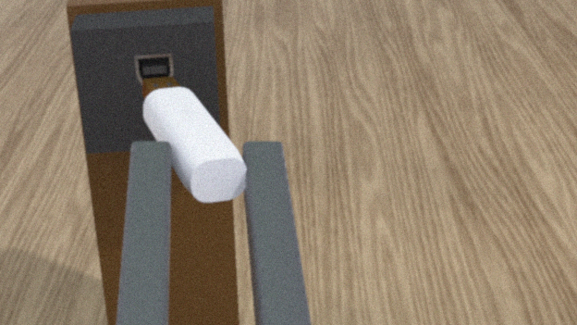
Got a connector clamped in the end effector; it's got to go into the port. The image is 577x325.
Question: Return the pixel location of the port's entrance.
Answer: [154, 71]
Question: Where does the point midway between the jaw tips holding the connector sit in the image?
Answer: [206, 158]
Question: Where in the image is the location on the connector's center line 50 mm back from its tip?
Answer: [214, 172]
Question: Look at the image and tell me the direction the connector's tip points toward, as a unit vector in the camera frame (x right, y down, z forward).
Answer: [-0.26, -0.39, 0.88]
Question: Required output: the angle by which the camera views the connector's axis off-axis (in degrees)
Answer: 24°
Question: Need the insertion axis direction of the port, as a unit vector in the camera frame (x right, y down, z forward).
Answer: [0.01, -0.44, 0.90]
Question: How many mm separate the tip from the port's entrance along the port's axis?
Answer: 13.6 mm
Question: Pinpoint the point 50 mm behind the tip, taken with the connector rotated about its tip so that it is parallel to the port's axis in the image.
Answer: [148, 185]
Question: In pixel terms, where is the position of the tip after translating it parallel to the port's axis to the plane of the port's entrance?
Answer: [159, 71]
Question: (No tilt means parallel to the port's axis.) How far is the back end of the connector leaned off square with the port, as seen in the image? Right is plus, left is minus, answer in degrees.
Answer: 15°
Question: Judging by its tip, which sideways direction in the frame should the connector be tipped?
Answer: Right
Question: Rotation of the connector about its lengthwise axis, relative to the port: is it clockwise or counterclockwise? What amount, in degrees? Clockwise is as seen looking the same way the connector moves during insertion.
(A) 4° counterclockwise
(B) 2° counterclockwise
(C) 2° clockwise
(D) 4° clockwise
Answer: D
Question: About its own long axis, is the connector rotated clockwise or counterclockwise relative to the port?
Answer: Clockwise
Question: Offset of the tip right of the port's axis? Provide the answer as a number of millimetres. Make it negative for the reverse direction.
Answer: +1.3
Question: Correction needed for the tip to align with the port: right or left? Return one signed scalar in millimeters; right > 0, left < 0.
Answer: -1.3
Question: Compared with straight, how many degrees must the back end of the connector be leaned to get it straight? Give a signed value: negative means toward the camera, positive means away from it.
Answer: +4°
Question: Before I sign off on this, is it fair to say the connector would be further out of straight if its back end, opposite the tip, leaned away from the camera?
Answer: No
